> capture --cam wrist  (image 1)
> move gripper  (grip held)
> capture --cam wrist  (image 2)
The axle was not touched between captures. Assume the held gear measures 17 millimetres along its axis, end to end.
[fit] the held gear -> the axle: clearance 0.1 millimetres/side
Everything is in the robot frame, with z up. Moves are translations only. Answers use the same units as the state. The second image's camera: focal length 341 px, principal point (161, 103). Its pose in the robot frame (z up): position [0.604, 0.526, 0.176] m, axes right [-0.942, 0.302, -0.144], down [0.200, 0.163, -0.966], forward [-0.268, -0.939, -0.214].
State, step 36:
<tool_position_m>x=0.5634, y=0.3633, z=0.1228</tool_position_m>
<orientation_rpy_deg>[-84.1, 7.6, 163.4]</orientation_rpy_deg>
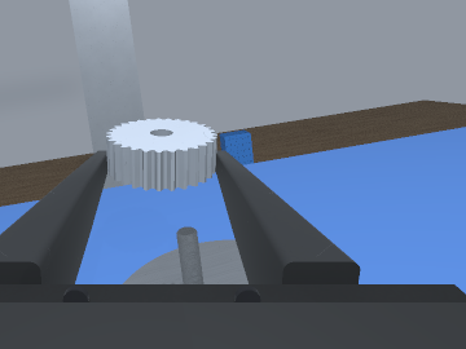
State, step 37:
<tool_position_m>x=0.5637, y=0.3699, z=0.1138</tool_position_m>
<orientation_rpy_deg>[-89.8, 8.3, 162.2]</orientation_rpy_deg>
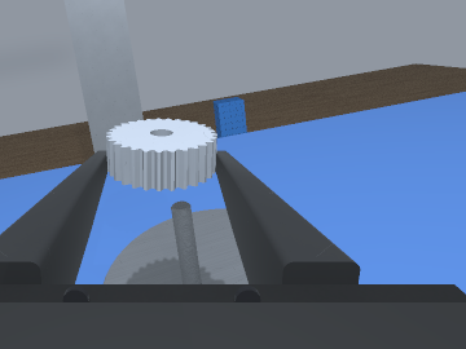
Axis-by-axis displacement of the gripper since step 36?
x=0.0003, y=0.0066, z=-0.0090
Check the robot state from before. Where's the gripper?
x=0.5637, y=0.3699, z=0.1138
